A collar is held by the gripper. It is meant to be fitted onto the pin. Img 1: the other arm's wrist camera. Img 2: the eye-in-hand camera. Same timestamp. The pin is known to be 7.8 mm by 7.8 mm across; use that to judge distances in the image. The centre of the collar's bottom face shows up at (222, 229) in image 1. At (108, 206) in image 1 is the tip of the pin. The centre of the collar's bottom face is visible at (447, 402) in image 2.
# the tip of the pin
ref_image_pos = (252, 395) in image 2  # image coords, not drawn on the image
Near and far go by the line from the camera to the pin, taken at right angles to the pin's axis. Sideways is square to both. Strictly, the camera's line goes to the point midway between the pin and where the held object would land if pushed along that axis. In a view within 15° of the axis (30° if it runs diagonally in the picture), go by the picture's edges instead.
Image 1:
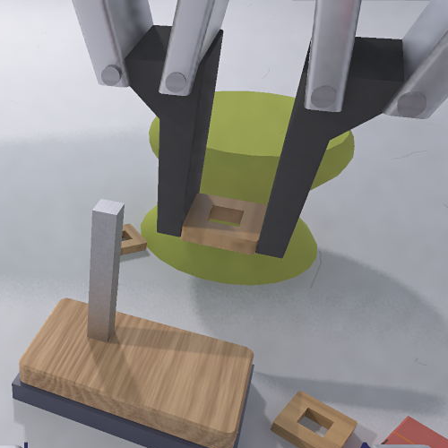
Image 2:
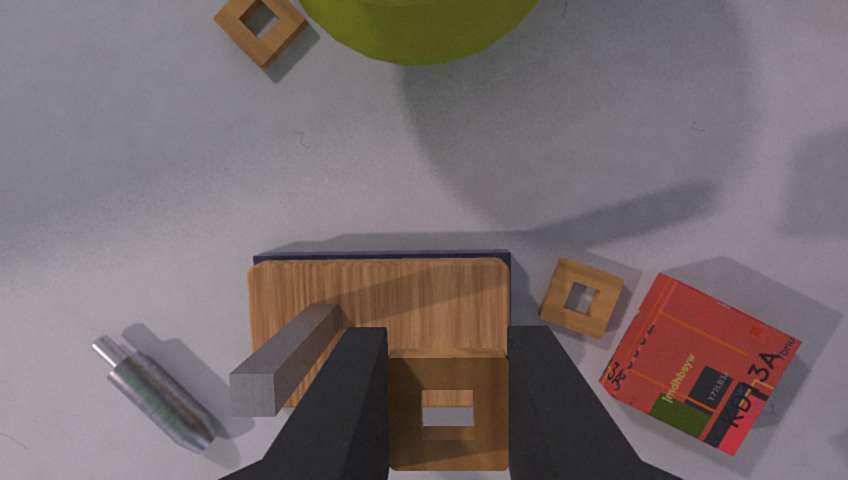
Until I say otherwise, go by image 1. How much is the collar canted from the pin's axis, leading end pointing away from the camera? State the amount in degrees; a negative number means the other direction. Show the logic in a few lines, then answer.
If it were straight, the collar would be seen about 59° from end-on
It's seen about 57° from end-on
Its rear end leans 59 - 57 = 2° closer to the camera, so its leading end points farther from the camera
So: 2

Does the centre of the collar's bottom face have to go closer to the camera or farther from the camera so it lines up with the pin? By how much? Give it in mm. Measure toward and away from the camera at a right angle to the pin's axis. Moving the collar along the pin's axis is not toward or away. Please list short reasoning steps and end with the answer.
Image 1: leading end at (222, 229), pin at (108, 206)
Image 2: leading end at (447, 402), pin at (252, 395)
Let g be the gap along the axis, d the offset away from image 1's camera, and s the offset to the right in image 1
s ≈ 33.1 mm
In image 1 it looks -5.0 mm out along the axis: 0.87 g + 0.49 d - 0.06 s = -5.0
In image 2 it looks 25.2 mm across the axis (right is positive): -0.82 d + 0.58 s = 25.2
Solving: g = 0.7 mm, d = -7.3 mm
So: 7.3 mm farther

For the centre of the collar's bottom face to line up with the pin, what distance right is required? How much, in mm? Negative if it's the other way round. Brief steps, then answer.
Leading end at (222, 229), pin at (108, 206)
Gap along the axis ≈ 0.5 mm
Pushed straight on, it lands at (222, 230)
Its miss has a component of 115.8 px right
Scale that way ≈ 3.5 px/mm
Offset = 115.8 / 3.5 = 33.1 mm
So: -33.1
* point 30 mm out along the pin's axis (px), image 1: (114, 111)
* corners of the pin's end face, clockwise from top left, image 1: (100, 198), (124, 203), (116, 215), (92, 210)
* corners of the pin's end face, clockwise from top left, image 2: (229, 373), (273, 373), (275, 416), (231, 416)
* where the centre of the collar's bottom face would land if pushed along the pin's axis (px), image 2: (447, 400)
